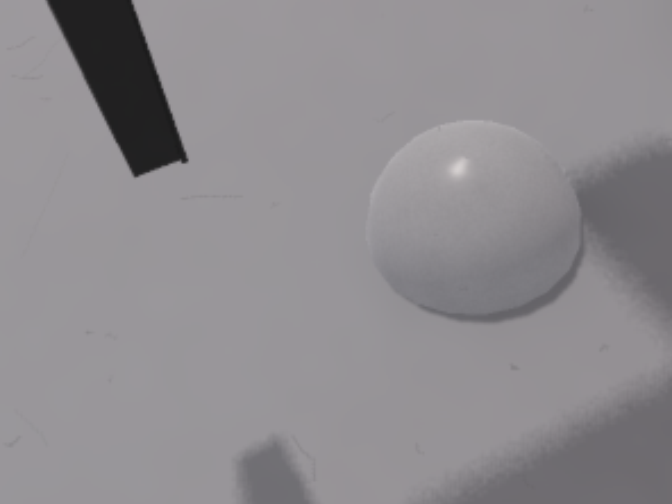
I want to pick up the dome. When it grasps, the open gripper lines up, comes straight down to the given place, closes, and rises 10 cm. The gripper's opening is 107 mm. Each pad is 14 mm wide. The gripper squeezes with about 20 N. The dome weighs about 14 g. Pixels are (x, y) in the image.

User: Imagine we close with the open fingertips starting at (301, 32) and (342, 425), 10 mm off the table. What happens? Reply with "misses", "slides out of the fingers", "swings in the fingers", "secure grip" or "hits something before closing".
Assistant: misses
